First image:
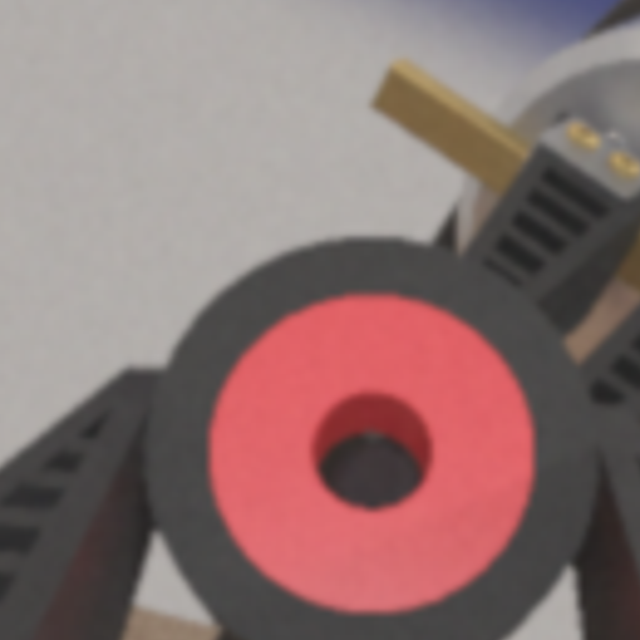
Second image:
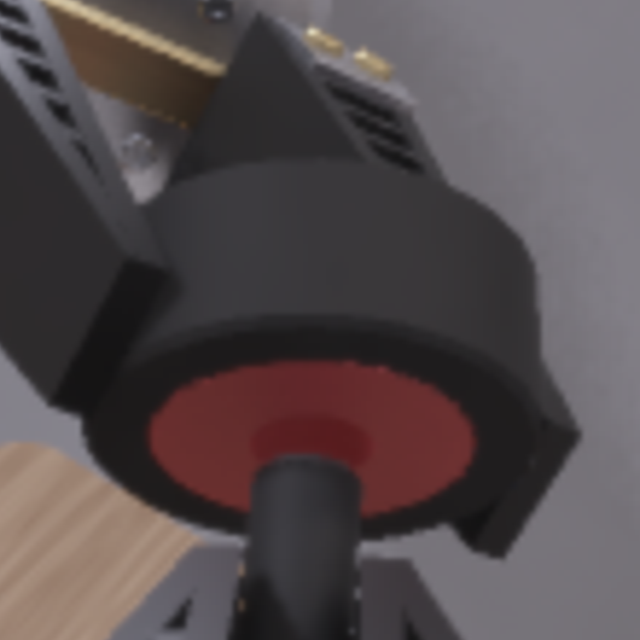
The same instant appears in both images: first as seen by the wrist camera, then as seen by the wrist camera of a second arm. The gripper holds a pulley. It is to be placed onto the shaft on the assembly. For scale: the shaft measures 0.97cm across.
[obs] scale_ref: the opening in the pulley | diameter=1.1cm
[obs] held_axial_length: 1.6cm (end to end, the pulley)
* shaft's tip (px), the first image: (379, 483)
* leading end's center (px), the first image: (369, 485)
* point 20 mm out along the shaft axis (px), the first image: (388, 416)
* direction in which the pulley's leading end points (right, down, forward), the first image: [-0.03, 0.25, 0.97]
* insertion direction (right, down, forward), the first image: [-0.05, 0.35, 0.94]
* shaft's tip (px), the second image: (308, 470)
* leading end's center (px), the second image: (312, 446)
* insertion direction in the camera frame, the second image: [-0.08, 0.93, -0.36]
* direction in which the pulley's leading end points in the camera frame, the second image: [-0.02, 0.89, -0.45]
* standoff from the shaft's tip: 3 mm
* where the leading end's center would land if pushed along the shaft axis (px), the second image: (309, 478)
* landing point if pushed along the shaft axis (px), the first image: (368, 494)
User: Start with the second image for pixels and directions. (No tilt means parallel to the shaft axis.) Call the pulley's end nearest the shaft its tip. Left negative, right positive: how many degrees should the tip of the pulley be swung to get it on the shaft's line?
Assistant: -2.9°
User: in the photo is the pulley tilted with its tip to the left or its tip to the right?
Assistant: right
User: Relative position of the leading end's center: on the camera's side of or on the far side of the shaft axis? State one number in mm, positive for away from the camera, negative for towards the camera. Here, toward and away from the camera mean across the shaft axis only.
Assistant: 2
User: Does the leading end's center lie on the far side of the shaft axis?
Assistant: yes
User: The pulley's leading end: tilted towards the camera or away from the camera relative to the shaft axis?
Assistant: towards
